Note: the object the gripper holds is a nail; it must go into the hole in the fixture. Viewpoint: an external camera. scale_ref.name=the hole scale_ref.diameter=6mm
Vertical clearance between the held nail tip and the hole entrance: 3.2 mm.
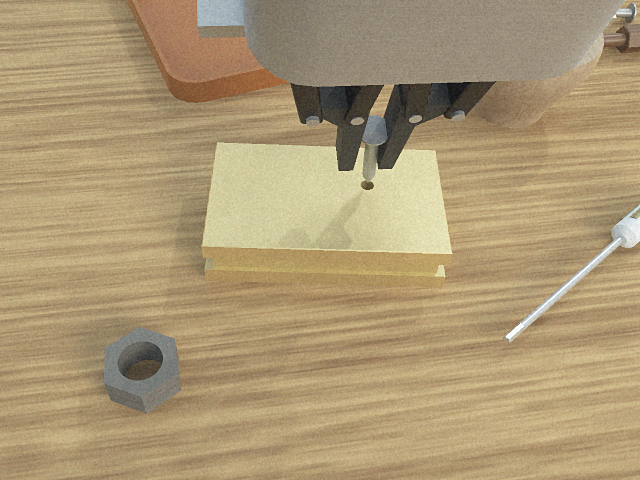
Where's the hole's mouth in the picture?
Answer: (367, 185)

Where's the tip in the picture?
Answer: (367, 181)

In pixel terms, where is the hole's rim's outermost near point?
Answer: (366, 189)

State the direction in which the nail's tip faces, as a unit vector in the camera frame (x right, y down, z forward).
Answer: [0.02, 0.34, 0.94]

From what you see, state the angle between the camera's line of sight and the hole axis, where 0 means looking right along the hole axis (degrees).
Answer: 45

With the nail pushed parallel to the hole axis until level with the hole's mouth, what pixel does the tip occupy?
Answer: (366, 187)

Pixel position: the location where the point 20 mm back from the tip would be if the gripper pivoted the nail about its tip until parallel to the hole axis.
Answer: (372, 147)

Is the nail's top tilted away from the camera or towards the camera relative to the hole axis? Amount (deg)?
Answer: 20° towards

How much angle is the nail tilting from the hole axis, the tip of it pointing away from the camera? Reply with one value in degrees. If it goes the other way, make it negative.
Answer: 20

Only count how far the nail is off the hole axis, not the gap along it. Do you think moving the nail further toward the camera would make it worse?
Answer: Yes

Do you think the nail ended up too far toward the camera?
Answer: Yes

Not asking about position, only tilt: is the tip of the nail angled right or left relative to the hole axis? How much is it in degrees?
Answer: 1° right
